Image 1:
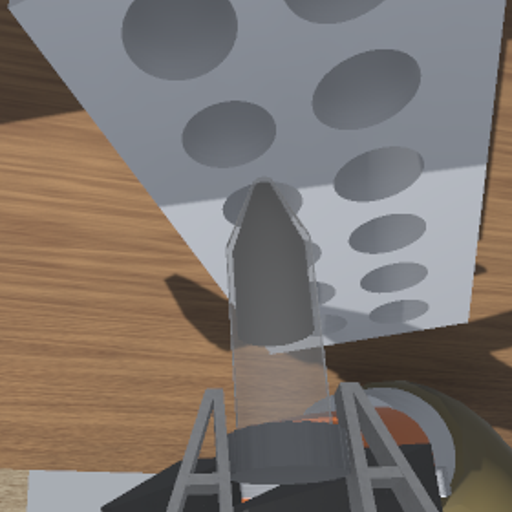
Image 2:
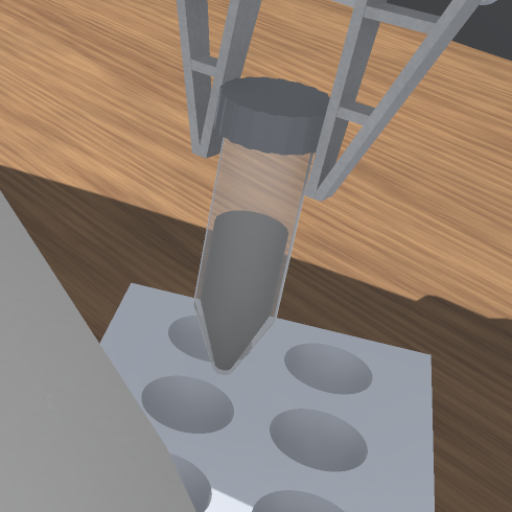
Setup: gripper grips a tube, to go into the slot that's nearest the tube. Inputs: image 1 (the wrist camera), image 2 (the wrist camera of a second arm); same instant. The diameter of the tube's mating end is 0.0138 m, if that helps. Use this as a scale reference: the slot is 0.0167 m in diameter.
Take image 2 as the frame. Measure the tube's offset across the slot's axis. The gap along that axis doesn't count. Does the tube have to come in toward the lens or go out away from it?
out
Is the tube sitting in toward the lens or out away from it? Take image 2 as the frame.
in
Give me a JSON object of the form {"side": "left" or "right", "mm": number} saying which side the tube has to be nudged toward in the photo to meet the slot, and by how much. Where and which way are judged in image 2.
{"side": "left", "mm": 5}
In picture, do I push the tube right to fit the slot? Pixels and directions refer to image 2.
No
